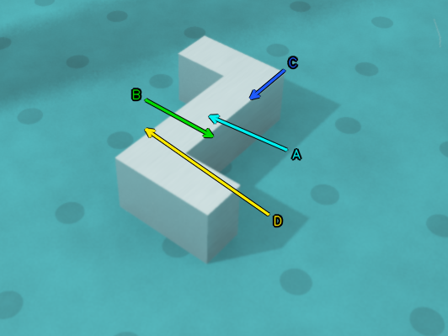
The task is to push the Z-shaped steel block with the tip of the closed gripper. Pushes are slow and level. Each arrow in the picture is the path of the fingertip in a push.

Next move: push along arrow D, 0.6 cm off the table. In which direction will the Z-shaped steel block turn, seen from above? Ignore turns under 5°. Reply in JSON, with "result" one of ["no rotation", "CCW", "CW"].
{"result": "CW"}
